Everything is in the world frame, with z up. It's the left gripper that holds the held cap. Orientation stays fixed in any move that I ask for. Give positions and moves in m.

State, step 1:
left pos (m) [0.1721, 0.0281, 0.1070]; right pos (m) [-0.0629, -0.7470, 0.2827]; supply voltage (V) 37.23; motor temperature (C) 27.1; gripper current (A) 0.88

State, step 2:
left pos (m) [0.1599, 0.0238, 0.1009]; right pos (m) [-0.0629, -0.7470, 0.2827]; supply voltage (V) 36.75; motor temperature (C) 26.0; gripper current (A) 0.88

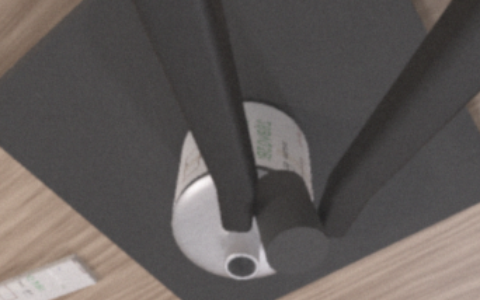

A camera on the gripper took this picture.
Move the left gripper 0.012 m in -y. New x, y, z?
[0.1599, 0.0118, 0.1009]
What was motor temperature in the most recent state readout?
26.0 C
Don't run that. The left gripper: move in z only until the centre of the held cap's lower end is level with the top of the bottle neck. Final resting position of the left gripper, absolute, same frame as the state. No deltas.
[0.1599, 0.0238, 0.0979]
